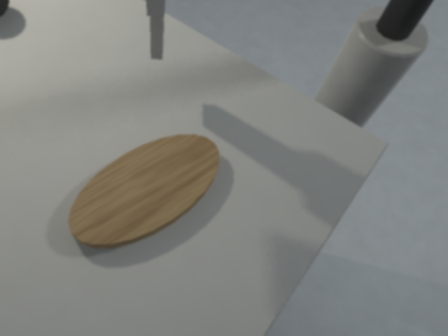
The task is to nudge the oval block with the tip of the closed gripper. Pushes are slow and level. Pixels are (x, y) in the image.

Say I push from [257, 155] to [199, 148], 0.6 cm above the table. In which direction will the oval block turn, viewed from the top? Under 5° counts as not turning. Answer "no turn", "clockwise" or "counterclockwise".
counterclockwise
